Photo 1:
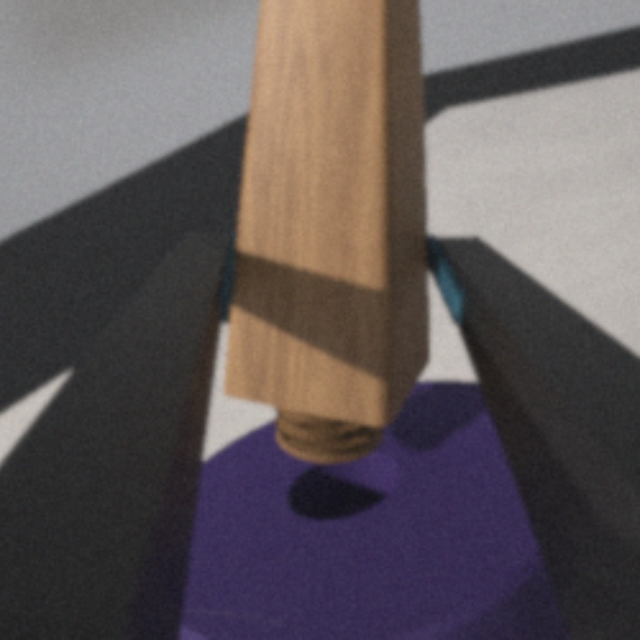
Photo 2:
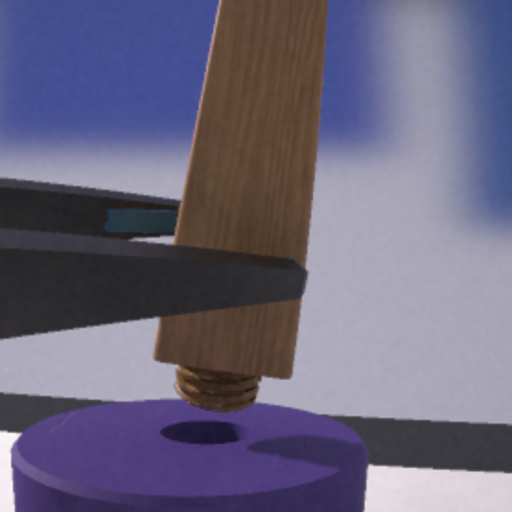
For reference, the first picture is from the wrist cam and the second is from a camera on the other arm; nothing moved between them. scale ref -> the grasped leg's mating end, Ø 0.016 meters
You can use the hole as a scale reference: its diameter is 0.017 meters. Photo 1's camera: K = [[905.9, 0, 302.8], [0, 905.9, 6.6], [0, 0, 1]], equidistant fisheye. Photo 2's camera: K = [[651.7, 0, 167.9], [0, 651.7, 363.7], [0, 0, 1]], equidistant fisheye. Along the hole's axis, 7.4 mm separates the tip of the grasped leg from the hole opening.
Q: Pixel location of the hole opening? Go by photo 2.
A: (205, 431)

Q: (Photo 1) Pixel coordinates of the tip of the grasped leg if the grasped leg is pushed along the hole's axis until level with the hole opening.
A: (343, 477)

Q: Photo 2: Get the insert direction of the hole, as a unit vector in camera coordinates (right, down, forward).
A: [0.00, 0.99, 0.16]

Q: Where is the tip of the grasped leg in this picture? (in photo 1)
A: (329, 438)

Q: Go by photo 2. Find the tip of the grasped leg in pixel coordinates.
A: (215, 392)

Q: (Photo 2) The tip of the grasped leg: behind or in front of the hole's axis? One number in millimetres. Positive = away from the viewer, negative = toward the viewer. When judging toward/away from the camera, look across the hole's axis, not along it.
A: 0.6

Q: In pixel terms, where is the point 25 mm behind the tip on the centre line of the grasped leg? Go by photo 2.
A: (235, 264)

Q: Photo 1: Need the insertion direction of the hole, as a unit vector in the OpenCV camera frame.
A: [0.29, 0.96, 0.07]

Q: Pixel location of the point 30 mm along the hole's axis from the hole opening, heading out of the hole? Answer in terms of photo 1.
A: (282, 310)

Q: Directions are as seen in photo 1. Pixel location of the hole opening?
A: (343, 484)

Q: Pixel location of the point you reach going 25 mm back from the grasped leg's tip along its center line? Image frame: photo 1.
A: (335, 280)

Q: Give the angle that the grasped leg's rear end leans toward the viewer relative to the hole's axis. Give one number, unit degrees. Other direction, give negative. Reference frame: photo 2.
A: 16.5

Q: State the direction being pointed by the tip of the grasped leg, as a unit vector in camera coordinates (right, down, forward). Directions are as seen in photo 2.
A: [-0.11, 0.89, 0.44]

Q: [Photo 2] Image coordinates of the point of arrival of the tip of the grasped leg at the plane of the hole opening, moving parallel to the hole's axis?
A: (215, 430)

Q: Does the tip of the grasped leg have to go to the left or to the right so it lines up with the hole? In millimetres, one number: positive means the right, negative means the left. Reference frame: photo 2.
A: -1.8

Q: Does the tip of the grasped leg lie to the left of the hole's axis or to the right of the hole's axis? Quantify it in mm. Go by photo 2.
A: 1.8 mm right

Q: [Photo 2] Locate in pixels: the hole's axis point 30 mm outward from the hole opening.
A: (206, 270)

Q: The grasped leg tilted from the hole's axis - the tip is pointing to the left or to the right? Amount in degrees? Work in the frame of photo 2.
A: 7.5° left

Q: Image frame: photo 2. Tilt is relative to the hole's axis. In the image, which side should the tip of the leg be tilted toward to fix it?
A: Right
